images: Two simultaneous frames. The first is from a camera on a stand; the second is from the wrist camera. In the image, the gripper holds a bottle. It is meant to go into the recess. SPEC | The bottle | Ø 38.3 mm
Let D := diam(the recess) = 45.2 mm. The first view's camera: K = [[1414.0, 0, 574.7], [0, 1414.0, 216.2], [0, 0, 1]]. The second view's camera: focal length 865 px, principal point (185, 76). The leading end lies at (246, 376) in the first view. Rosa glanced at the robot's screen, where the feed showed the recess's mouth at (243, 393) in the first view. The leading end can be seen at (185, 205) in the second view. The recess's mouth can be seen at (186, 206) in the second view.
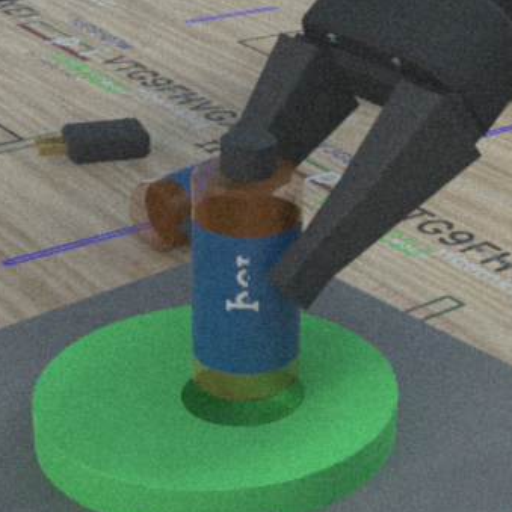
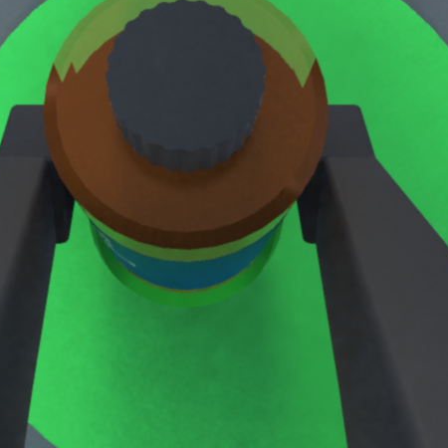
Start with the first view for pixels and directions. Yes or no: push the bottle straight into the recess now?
Yes. It's lined up and straight, so guide it straight in.
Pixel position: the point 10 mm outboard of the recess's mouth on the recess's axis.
(243, 370)
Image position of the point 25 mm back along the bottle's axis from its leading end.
(246, 317)
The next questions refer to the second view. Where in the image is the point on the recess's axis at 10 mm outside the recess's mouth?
(186, 198)
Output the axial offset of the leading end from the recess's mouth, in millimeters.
6.9
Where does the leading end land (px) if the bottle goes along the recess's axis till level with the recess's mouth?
(185, 210)
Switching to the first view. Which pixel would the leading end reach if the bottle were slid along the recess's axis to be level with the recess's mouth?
(245, 392)
